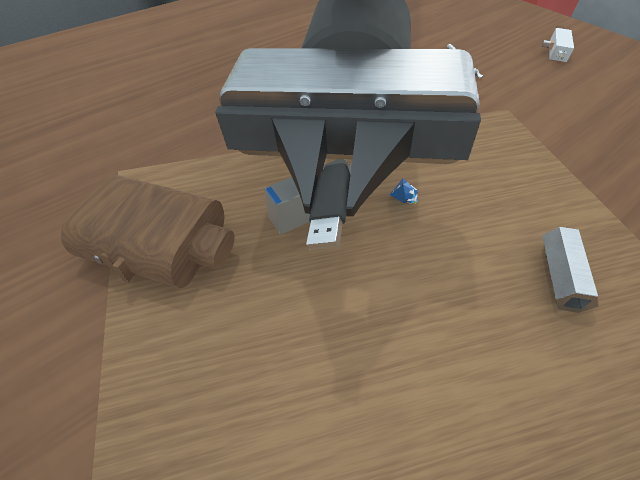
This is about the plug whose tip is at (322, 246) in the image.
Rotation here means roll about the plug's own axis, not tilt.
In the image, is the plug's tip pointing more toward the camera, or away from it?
Toward
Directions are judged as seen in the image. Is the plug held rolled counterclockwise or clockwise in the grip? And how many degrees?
17° counterclockwise
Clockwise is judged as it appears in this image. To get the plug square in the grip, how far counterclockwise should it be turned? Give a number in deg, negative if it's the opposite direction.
-17
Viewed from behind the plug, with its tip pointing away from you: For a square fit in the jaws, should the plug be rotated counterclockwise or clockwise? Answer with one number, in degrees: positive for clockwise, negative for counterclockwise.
-17
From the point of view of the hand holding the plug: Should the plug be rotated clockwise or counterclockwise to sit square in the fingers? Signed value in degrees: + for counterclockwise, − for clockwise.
17
